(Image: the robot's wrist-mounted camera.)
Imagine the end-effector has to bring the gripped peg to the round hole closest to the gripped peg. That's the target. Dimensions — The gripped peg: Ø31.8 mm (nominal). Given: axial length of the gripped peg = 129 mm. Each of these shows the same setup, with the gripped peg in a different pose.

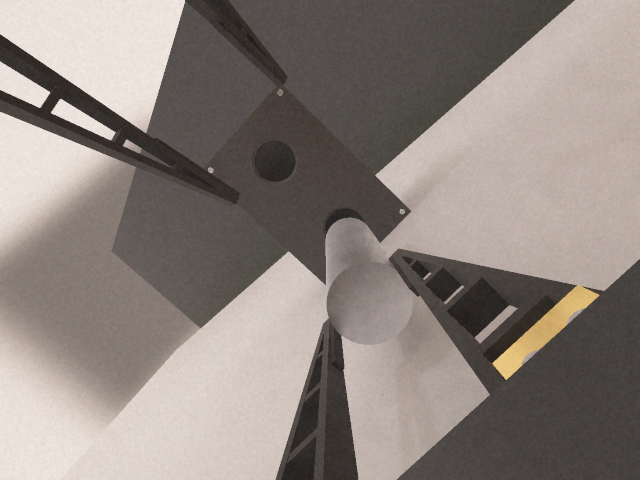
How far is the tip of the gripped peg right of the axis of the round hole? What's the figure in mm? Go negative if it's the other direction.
0.1

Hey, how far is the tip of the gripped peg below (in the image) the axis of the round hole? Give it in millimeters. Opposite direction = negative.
0.1
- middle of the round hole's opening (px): x=345, y=228
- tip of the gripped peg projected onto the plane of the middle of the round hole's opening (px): x=345, y=228
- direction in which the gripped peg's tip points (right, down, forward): [0.00, -0.17, 0.99]

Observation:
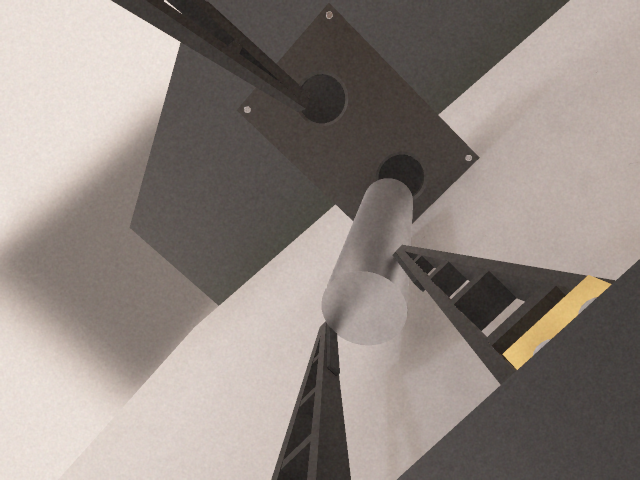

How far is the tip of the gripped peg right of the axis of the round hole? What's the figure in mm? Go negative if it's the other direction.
-11.8

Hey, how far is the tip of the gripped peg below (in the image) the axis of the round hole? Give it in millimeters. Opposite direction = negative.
13.8
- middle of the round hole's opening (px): x=401, y=177
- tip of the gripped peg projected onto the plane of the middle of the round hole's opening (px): x=384, y=197
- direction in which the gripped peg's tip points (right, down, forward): [0.21, -0.38, 0.90]

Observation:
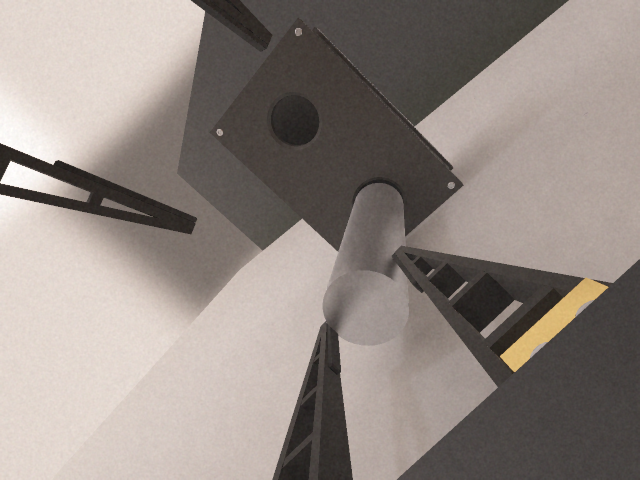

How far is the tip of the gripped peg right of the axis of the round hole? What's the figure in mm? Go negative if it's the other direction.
-0.1

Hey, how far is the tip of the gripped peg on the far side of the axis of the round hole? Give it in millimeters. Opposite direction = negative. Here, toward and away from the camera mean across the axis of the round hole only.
0.1
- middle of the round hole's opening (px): x=379, y=203
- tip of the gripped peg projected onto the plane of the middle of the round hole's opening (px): x=379, y=203
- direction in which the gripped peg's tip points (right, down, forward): [0.16, -0.36, 0.92]

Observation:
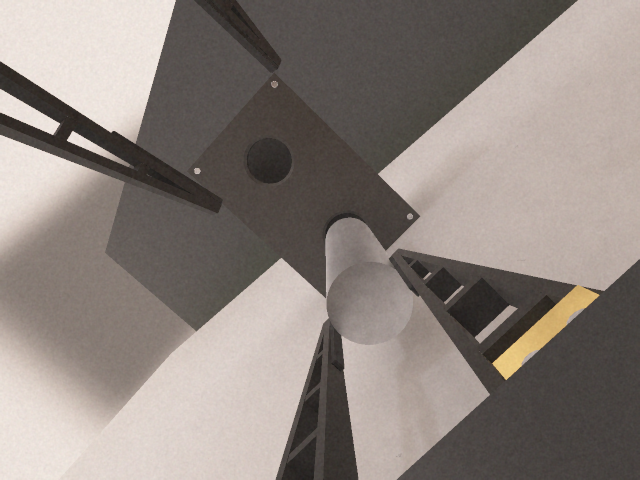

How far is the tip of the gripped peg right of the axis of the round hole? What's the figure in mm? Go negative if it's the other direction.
0.0

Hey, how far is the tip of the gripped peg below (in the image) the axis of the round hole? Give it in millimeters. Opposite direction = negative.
0.0
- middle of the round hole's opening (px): x=347, y=235
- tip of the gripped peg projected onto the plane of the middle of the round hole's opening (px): x=347, y=235
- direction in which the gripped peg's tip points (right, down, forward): [0.00, -0.17, 0.99]

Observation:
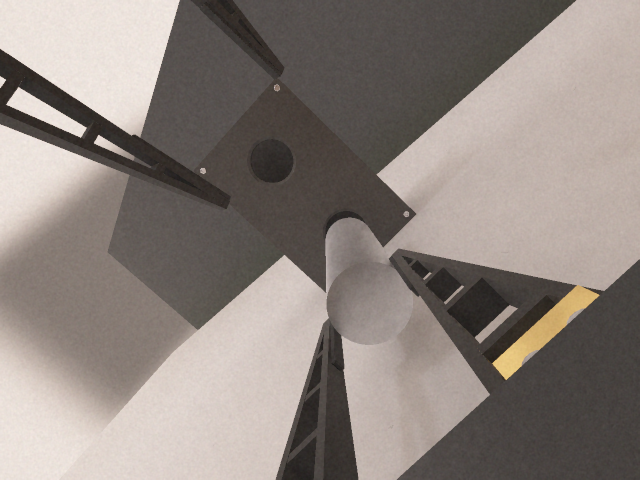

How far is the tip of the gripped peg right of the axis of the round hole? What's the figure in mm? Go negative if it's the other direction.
0.0

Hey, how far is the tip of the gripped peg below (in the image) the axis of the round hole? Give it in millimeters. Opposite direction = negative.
0.0
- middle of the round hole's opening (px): x=346, y=232
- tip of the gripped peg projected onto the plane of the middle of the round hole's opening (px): x=346, y=232
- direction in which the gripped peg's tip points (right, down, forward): [0.00, -0.17, 0.99]
